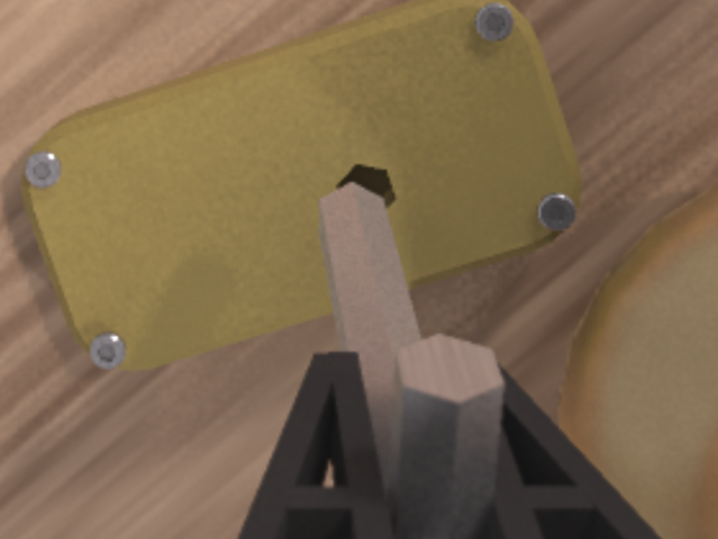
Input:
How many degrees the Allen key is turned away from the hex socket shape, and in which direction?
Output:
20° clockwise

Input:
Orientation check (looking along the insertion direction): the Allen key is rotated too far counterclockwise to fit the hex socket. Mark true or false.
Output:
False

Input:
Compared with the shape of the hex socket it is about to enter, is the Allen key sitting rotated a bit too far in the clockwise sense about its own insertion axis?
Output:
Yes

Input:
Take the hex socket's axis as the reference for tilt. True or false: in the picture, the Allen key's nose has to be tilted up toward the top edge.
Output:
False

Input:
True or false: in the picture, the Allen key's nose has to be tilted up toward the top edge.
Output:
False

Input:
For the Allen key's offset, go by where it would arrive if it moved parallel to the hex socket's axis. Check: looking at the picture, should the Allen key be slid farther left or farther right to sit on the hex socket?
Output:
Farther right

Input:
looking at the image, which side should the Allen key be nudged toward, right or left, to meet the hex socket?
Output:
right

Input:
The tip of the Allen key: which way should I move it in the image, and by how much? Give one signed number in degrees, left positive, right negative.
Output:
-7°

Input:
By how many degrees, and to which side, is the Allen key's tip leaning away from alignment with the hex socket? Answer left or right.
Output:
7 degrees, left

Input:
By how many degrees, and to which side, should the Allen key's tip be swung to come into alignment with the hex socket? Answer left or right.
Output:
7 degrees, right

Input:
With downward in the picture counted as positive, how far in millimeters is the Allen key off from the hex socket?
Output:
-8 mm

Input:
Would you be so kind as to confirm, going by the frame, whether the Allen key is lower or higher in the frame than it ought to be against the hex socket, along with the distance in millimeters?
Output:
Higher, 8 mm

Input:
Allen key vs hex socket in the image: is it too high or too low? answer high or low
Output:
high
